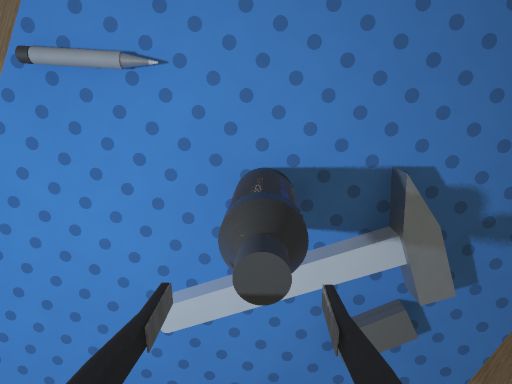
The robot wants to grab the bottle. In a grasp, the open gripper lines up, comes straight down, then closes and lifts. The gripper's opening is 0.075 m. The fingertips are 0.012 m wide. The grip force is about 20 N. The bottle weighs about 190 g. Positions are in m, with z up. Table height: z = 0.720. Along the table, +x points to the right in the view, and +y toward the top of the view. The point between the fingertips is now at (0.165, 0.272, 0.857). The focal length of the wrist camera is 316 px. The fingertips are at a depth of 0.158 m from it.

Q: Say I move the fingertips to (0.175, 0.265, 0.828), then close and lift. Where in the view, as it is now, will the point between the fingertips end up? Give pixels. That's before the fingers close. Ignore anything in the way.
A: (267, 276)

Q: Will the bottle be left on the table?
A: Yes.

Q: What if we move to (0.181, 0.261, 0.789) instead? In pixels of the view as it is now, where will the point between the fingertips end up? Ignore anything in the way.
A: (275, 254)

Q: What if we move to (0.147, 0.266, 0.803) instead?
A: (224, 255)

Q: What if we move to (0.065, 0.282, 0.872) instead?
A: (27, 288)

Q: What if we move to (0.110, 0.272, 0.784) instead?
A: (177, 235)

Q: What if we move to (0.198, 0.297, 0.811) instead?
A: (304, 217)

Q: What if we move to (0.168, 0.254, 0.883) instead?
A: (249, 363)

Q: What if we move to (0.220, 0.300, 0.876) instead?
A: (376, 260)

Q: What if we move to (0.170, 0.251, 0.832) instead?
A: (258, 299)
